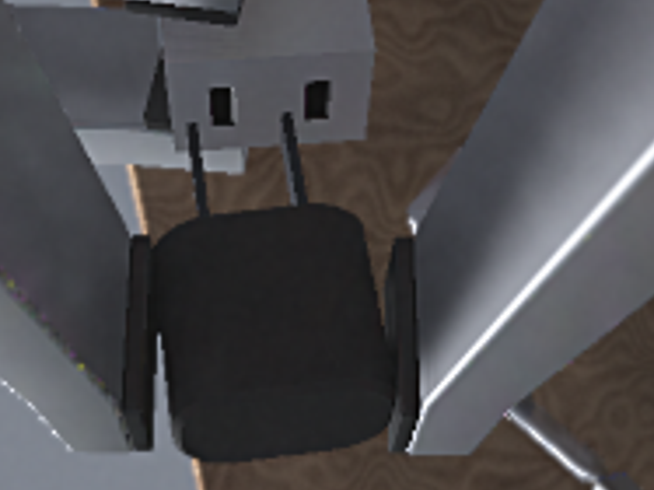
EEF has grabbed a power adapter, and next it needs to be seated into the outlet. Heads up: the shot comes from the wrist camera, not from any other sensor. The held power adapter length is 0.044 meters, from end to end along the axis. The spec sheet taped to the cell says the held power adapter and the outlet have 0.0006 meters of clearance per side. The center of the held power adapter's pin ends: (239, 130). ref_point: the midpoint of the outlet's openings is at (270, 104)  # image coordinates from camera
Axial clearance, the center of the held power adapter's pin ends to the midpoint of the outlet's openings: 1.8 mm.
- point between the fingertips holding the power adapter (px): (271, 367)
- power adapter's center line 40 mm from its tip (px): (281, 395)
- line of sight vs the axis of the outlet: 52°
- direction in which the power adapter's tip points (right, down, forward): [-0.14, -0.89, 0.44]
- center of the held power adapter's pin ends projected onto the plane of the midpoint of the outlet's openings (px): (238, 120)
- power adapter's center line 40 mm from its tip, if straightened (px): (263, 400)

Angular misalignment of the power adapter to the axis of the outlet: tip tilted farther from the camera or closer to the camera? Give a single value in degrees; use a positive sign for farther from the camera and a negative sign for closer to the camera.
1

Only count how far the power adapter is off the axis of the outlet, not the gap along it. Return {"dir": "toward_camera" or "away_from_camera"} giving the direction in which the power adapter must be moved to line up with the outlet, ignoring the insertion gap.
{"dir": "toward_camera"}

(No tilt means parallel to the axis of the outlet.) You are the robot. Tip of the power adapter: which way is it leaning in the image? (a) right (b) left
b

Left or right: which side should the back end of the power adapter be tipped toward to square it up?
Left

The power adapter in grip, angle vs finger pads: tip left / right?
left
